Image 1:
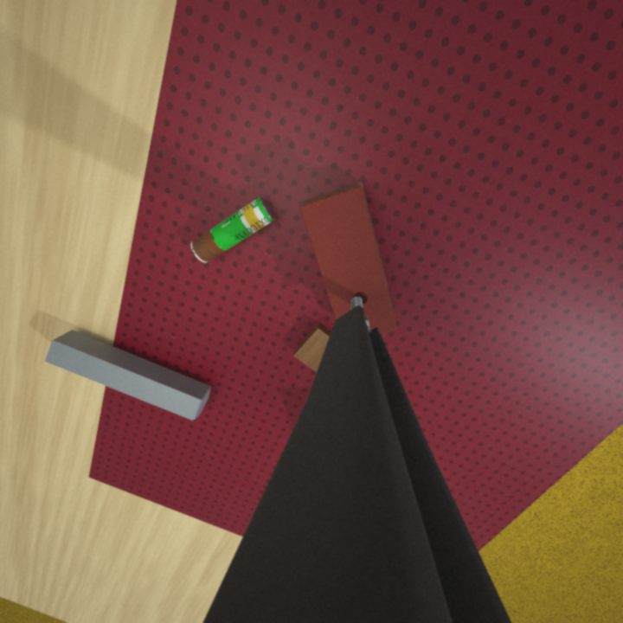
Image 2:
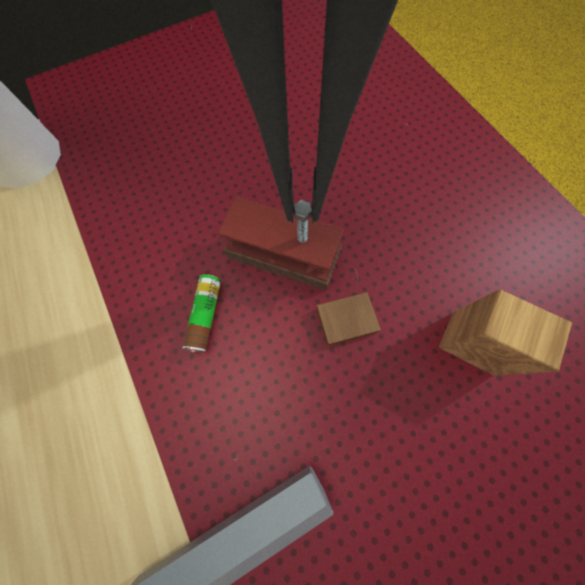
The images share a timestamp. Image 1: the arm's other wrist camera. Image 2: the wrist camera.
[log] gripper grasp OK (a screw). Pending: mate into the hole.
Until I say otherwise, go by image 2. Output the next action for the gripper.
Shift the screw 2.3 mm further from the camera. Then guide it straight in.
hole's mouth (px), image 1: (360, 298)
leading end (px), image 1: (356, 301)
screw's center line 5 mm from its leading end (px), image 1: (356, 305)
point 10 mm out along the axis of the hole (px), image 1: (361, 305)
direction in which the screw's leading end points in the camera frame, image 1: [0.10, -0.38, 0.92]
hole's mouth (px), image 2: (302, 236)
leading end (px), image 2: (302, 238)
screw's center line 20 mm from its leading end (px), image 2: (302, 220)
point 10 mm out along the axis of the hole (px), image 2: (302, 228)
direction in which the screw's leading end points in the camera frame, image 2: [0.02, 0.31, 0.95]
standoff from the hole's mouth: 1.5 mm
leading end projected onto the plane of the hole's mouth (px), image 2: (302, 239)
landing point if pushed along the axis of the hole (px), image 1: (356, 300)
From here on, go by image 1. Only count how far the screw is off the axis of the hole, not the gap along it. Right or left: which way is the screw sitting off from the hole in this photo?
left
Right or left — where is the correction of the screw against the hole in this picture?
Right
